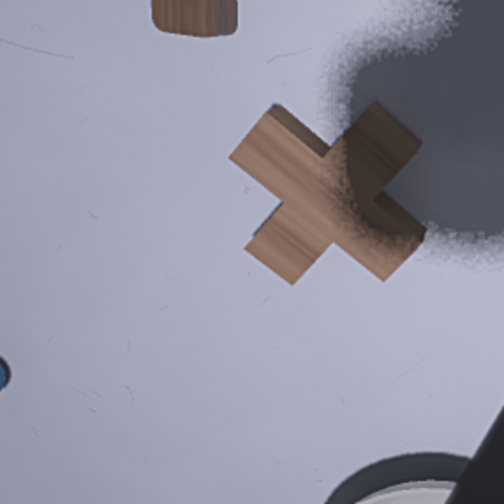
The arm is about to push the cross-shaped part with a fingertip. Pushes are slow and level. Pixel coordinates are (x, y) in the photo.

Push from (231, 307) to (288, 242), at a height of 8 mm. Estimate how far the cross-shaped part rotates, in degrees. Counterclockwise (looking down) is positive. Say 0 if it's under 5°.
0
